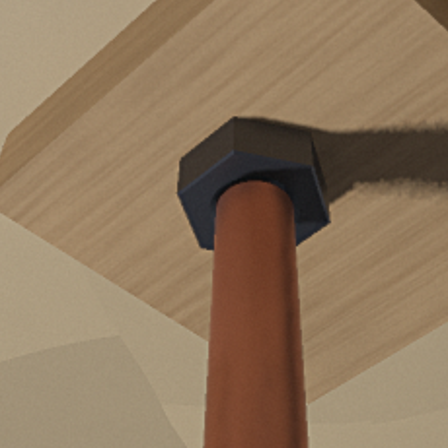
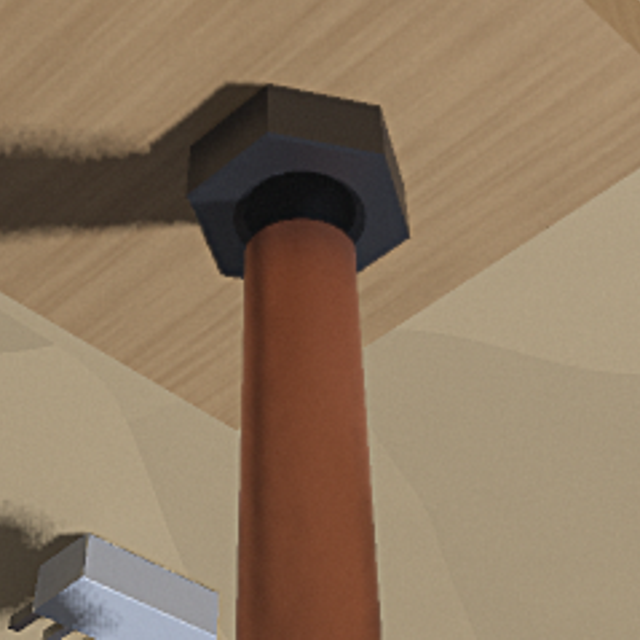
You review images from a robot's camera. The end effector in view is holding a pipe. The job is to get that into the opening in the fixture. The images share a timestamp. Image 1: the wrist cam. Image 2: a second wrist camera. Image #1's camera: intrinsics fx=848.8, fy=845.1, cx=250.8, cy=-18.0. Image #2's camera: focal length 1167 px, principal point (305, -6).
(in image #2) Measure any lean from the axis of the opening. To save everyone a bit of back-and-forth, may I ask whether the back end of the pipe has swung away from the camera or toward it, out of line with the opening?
Away
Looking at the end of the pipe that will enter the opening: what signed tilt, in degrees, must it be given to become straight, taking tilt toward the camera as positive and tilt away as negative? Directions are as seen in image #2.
-3.7°
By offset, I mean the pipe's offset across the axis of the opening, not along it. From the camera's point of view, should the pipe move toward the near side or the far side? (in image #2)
Toward the near side.
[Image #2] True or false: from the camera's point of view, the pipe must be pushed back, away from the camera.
False
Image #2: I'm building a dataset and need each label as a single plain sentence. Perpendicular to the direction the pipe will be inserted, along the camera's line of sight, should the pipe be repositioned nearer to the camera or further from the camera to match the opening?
It should be repositioned nearer to the camera.
